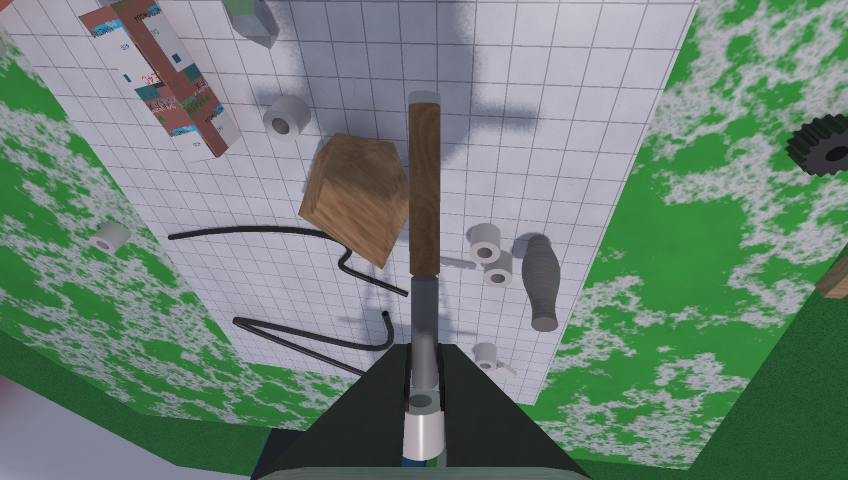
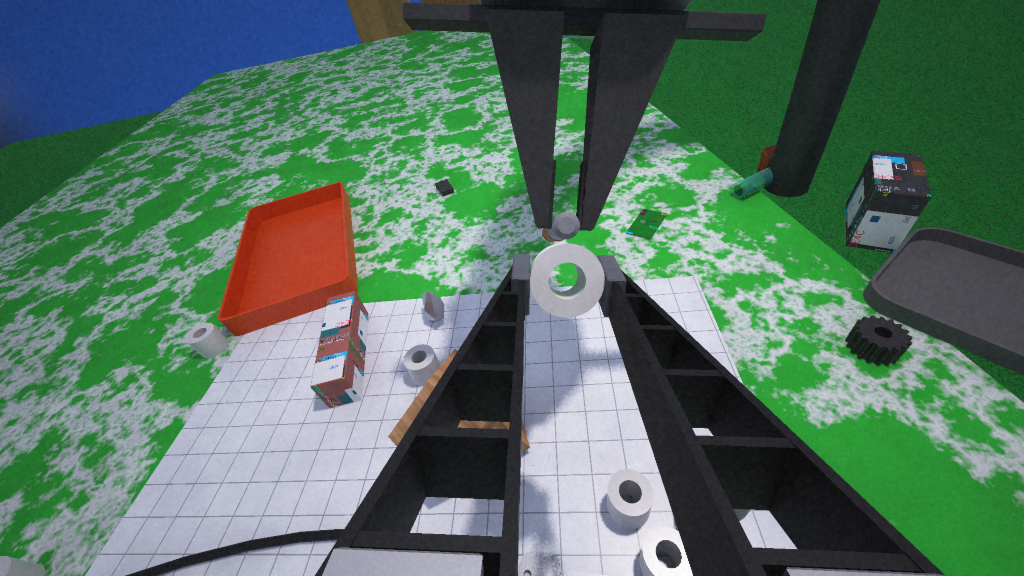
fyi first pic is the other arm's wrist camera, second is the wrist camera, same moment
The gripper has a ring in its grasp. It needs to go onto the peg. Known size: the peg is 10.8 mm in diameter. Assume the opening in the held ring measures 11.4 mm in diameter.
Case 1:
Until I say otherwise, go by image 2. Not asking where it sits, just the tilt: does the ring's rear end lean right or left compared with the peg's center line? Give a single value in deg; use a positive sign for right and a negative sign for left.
0.0
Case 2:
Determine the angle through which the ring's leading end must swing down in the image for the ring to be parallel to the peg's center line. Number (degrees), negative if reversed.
0.0
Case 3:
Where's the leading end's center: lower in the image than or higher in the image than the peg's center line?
Lower
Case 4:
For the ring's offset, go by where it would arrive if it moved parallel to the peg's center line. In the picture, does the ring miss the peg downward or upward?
It misses downward in the picture.
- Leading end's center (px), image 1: (419, 400)
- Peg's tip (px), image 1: (424, 387)
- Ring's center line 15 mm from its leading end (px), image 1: (419, 431)
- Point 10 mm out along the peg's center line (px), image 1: (424, 410)
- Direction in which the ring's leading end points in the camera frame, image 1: [0.00, -0.99, -0.10]
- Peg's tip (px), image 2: (566, 225)
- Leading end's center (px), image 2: (561, 275)
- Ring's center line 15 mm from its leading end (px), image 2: (565, 279)
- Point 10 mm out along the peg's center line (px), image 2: (569, 224)
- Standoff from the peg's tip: 16 mm
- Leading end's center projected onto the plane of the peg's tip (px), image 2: (558, 272)
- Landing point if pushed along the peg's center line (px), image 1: (419, 366)
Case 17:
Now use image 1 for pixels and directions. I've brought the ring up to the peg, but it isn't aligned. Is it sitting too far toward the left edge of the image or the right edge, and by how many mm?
The left edge, 2 mm
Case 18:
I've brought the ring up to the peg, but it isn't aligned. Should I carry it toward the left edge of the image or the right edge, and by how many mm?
The right edge, 2 mm
